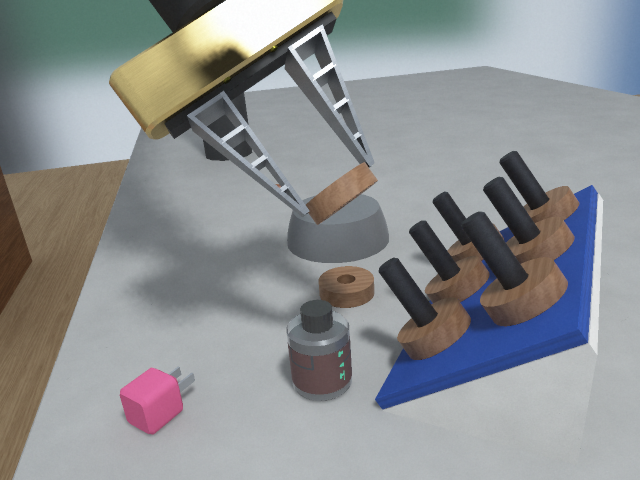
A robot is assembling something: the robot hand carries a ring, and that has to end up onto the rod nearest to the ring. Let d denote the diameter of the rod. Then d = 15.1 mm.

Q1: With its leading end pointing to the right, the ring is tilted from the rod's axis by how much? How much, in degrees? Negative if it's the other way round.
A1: 0.4

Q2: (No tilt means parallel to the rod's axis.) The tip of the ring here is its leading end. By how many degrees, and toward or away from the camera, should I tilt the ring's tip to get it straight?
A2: 4.7 degrees, away from the camera.

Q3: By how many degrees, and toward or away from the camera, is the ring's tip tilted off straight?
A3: 4.7 degrees, toward the camera.

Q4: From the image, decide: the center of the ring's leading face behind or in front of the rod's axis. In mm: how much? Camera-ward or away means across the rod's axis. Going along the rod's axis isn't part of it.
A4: Can't tell exactly from this view: probably between 12.0 mm in front and 2.0 mm behind. A closer look or another angle would help.
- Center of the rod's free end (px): (386, 263)
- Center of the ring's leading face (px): (347, 203)
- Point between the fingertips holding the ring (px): (338, 190)
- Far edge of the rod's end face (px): (385, 261)
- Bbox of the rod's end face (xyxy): [379, 257, 394, 268]
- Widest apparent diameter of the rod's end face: 19 px
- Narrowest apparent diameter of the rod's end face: 4 px
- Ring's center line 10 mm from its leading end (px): (338, 190)
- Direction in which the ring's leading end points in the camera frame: [0.59, 0.81, 0.00]
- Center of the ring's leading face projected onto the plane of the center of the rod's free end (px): (390, 262)
